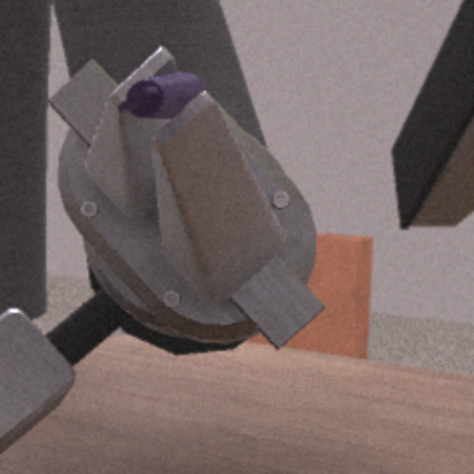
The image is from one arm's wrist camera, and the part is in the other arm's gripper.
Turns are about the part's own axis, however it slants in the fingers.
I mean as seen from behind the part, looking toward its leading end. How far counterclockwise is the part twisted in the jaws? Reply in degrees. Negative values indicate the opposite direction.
11

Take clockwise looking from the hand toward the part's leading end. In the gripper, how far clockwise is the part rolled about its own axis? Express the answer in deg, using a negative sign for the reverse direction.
-11
